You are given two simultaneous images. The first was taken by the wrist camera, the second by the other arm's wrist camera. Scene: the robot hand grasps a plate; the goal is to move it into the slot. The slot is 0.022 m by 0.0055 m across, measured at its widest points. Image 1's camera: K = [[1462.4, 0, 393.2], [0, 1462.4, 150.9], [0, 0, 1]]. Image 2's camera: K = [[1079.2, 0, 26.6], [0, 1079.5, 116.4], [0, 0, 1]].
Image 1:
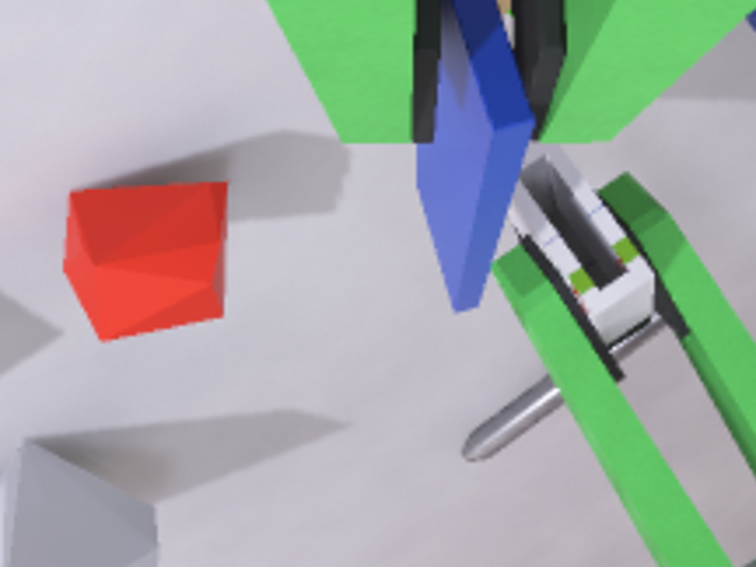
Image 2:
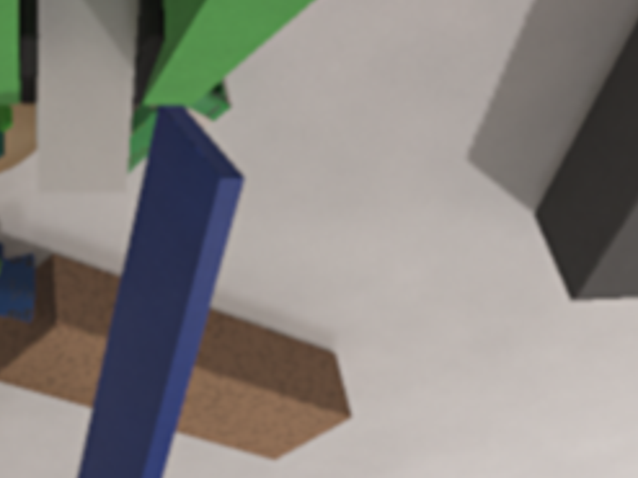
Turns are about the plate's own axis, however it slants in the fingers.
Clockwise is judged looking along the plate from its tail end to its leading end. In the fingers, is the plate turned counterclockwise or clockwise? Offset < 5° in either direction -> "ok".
counterclockwise
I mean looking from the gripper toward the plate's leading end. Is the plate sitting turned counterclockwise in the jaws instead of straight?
yes
